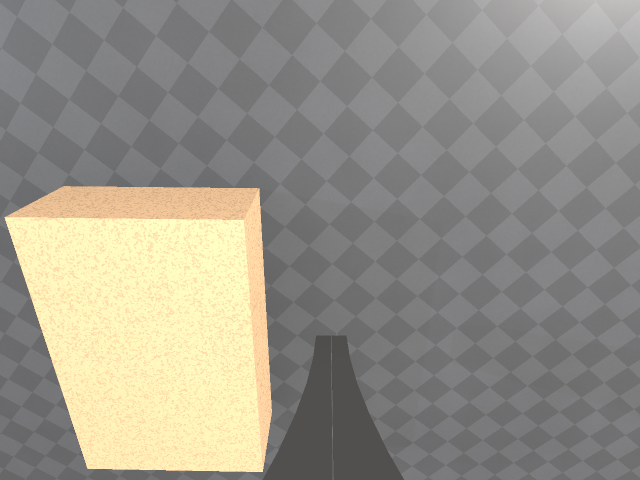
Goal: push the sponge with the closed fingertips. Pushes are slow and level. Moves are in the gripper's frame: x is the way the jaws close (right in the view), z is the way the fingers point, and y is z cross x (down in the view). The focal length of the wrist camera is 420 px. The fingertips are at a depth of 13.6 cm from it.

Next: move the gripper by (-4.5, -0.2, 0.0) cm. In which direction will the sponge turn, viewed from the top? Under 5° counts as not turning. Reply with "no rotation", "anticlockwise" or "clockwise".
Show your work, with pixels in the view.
The push goes from (331, 355) to (192, 352).
In the view, it goes mostly left.
The center of mass is at (168, 336). Projected to the push's height, it's at (159, 353).
The push's line passes through the center of mass.
Pushing left, through the center of mass, slides it with almost no turn.
Answer: no rotation
